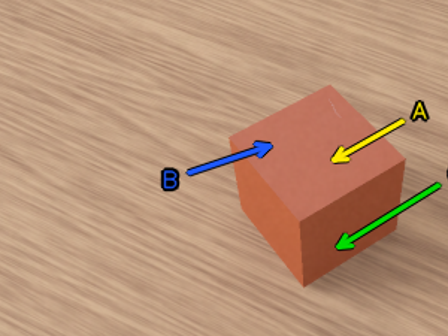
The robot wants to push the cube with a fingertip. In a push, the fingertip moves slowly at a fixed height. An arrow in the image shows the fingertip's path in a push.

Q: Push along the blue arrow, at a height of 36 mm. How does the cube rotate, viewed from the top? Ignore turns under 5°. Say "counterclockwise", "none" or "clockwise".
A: clockwise
